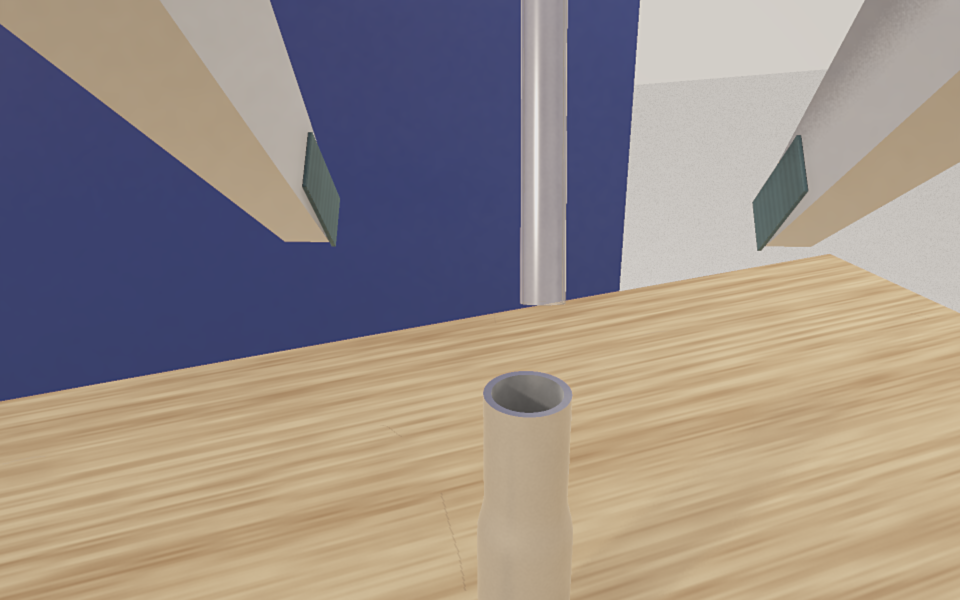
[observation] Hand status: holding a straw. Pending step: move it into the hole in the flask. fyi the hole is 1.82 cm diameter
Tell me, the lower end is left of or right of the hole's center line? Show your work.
Lower end at (543, 303), hole at (527, 393)
Gap along the axis ≈ 23.3 mm
Pushed straight in, it lands at (540, 387)
Its miss has a component of 13.1 px right
Scale that way ≈ 3.99 px/mm
Offset = 13.1 / 3.99 = 3.3 mm
Answer: Right

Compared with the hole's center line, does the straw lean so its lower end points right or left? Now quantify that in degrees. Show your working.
Lower end at (543, 303)
50 mm back along its center line: (543, 92)
If it were straight, that would be at (548, 91)
The difference has a component of 4.5 px left
At about 4.46 px/mm, that's 4.5 / 4.46 = 1.0 mm
Its tail end leans asin(1.0 / 50) = 1° that way, so its lower end points right
Answer: Right, 1 degree

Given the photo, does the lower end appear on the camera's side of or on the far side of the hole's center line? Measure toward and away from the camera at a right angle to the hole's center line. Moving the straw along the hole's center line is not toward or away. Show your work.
Lower end at (543, 303), hole at (527, 393)
Gap along the axis ≈ 23.3 mm
Pushed straight in, it lands at (540, 387)
Its miss has a component of 6.3 px away from the camera
Scale that way ≈ 2.07 px/mm
Offset = 6.3 / 2.07 = 3.0 mm
Answer: Far side

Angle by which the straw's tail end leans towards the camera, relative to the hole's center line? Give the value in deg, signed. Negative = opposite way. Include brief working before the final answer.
If it were straight, the straw would be seen about 65° from end-on
It's seen about 85° from end-on
Its tail end leans 85 - 65 = 20° away from the camera, so its lower end points towards the camera
Answer: -20

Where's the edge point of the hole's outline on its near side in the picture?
(526, 412)

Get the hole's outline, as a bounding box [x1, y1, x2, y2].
[491, 374, 564, 412]

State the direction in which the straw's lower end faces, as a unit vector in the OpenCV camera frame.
[0.00, 1.00, 0.08]

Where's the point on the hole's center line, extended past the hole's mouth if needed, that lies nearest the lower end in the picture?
(529, 308)

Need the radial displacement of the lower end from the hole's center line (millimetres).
4.5 mm
